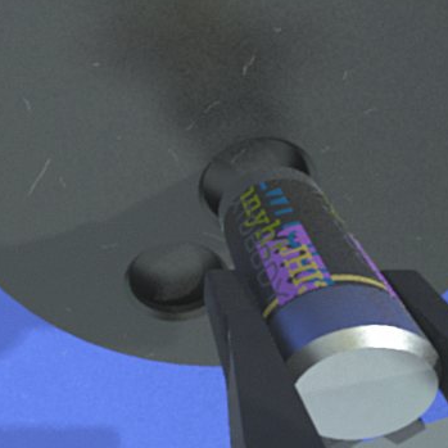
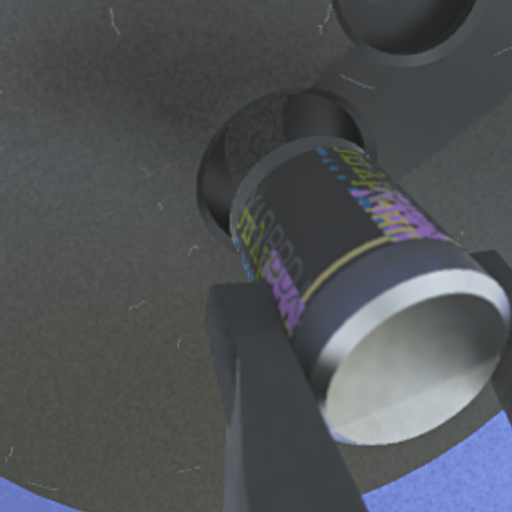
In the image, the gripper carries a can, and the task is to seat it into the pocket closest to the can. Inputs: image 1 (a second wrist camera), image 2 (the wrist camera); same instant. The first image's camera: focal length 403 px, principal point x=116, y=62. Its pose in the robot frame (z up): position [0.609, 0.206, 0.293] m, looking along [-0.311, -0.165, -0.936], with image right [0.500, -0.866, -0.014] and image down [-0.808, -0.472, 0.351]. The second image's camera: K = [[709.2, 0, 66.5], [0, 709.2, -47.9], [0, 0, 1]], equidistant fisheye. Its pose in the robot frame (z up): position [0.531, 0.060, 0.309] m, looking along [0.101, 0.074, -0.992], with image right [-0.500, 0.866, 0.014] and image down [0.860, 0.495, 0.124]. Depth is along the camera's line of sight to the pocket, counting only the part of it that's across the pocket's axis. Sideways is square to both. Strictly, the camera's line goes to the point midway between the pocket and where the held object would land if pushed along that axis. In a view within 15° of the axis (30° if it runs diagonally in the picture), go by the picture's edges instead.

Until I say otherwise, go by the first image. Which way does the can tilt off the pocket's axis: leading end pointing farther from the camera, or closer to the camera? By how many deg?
0°
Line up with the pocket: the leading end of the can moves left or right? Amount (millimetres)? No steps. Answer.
Left, 0.5 mm
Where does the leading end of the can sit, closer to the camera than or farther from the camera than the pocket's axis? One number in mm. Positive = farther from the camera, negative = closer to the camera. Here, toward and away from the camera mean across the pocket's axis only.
-1.2
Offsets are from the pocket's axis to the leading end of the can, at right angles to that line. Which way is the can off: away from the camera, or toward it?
toward
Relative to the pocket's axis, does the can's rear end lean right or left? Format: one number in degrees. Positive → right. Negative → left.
0
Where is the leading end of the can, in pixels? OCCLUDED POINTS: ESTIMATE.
x=267, y=204
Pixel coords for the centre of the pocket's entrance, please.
x=257, y=188
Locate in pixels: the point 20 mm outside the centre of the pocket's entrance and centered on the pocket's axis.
x=281, y=237
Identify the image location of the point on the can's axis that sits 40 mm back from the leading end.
x=336, y=342
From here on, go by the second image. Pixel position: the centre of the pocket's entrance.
x=290, y=178
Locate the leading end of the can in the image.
x=304, y=205
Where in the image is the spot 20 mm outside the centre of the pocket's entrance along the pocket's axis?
x=325, y=227
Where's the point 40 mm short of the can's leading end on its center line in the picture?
x=392, y=332
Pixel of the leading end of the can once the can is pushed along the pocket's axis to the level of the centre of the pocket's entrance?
x=289, y=184
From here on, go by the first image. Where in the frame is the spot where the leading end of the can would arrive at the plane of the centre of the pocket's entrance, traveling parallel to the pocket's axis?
x=258, y=185
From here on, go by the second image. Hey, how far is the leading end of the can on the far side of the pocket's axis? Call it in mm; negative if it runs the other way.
1.1
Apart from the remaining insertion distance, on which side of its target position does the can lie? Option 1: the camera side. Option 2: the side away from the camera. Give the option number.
2
